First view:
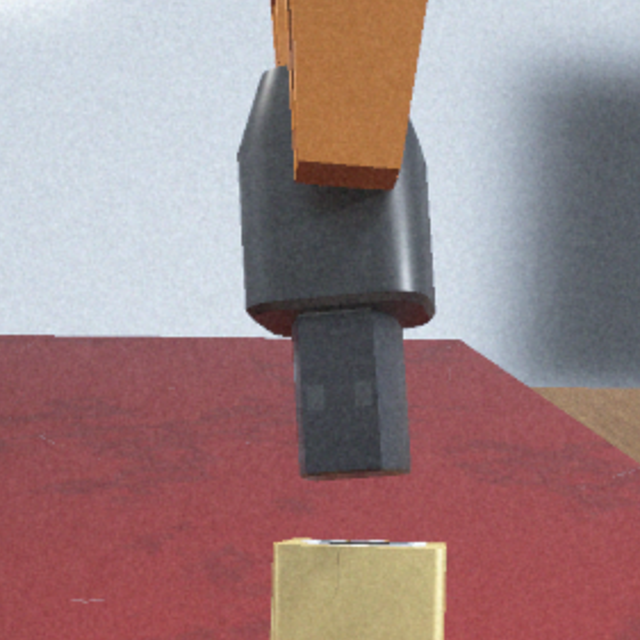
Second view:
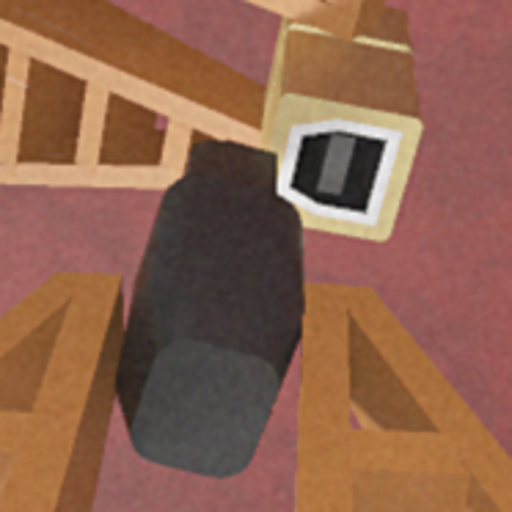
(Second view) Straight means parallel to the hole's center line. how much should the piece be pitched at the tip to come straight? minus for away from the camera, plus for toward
+5°
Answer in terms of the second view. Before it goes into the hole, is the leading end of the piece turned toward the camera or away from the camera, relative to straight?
away
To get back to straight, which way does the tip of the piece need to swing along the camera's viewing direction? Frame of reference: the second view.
Toward the camera
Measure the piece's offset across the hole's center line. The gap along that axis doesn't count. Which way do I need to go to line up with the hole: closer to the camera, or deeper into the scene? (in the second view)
Deeper into the scene.
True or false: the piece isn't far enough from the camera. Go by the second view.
True
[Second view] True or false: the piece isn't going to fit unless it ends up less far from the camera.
False
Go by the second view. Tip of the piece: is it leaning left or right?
Left.
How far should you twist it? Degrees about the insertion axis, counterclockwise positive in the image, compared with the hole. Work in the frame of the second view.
+6
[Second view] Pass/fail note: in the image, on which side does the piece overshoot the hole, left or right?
Left
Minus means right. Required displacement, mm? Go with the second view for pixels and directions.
-10.0 mm
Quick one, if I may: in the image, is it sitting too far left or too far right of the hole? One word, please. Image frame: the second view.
left
